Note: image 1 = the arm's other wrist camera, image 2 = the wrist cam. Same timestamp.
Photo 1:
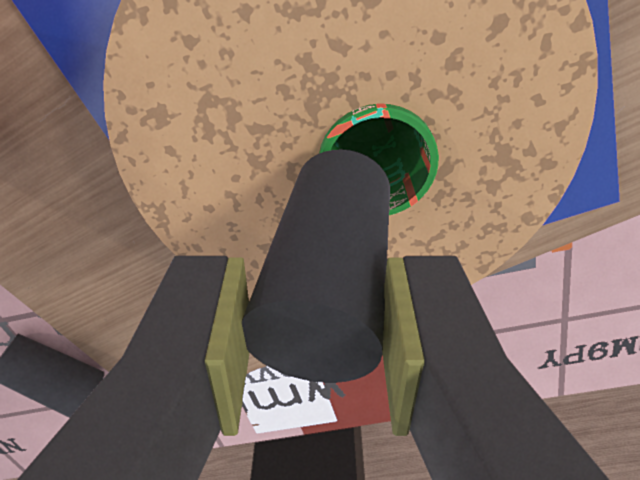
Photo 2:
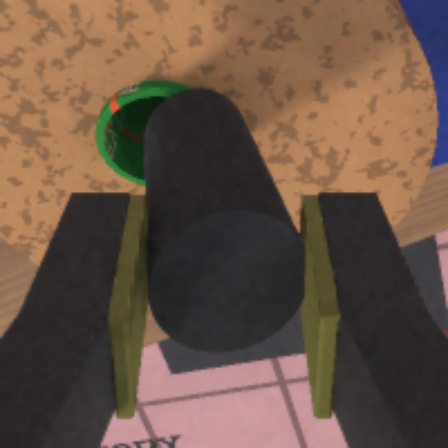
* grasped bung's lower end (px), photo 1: (343, 188)
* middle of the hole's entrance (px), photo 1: (378, 167)
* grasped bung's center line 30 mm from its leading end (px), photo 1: (319, 299)
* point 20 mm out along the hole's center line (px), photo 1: (389, 216)
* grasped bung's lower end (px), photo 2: (195, 135)
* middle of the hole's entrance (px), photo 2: (158, 140)
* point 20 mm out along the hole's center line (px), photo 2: (148, 220)
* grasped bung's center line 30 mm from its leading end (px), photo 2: (219, 238)
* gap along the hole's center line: 2.6 mm
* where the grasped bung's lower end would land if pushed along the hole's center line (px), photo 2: (195, 126)
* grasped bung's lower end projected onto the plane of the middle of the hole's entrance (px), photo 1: (342, 182)

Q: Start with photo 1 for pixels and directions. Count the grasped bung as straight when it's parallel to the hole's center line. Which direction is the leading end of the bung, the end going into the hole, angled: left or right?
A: right

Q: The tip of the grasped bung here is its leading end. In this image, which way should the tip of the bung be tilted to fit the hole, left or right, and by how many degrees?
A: Left, 11 degrees

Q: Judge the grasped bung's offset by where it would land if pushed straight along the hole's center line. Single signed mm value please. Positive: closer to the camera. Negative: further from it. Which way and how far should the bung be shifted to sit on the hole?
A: 2.3

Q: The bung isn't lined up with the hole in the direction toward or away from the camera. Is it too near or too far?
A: Too far

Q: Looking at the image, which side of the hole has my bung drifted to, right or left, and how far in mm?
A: Left, 8.1 mm

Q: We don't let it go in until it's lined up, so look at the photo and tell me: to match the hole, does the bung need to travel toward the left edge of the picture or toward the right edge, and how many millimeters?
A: Toward the right edge, 8.1 mm

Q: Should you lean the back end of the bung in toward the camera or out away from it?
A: toward

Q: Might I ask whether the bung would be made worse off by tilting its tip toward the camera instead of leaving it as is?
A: Yes
